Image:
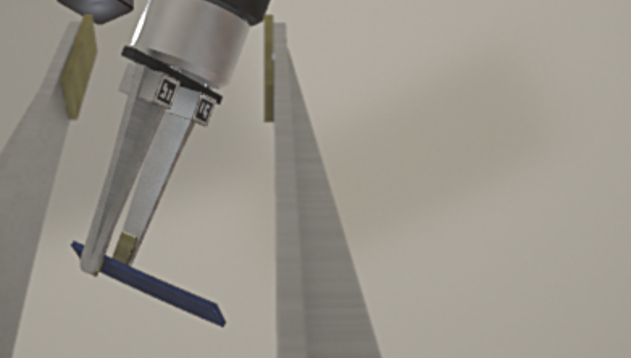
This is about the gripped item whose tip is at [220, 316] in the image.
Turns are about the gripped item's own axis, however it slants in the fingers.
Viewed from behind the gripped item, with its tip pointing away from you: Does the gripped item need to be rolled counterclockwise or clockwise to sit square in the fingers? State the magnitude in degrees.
clockwise, 29°
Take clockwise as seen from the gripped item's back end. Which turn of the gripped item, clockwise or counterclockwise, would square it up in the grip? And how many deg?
clockwise, 29°
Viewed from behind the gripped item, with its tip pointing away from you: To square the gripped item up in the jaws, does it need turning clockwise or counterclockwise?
clockwise
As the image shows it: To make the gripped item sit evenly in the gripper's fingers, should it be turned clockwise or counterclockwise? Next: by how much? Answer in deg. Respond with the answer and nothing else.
counterclockwise, 29°
